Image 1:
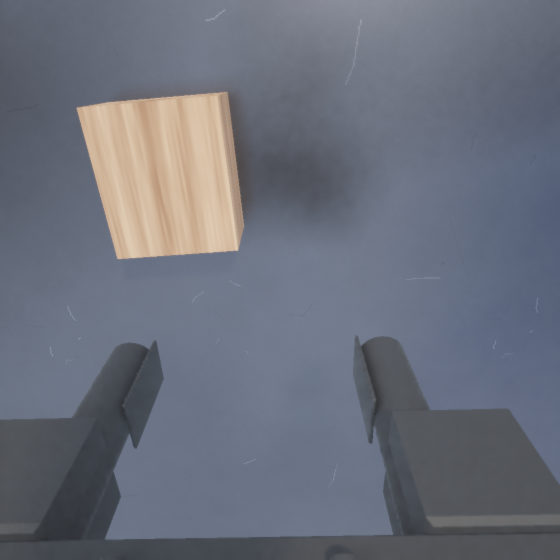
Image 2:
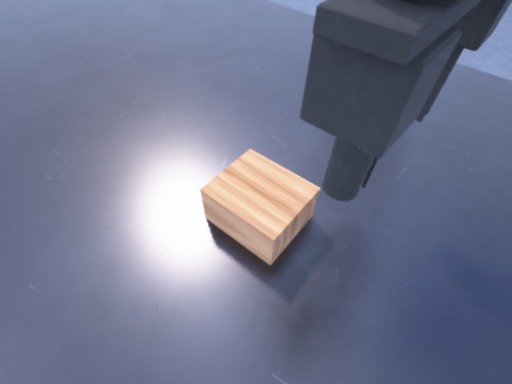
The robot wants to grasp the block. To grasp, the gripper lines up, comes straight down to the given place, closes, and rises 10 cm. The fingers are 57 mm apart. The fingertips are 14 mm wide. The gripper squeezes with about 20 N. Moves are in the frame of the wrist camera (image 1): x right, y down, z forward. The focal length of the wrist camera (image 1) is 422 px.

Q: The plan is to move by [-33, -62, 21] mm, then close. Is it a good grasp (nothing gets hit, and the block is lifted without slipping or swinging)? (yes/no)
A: yes

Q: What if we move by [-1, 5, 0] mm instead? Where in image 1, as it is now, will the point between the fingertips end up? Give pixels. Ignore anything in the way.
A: [251, 373]

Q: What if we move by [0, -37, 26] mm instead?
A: [260, 240]
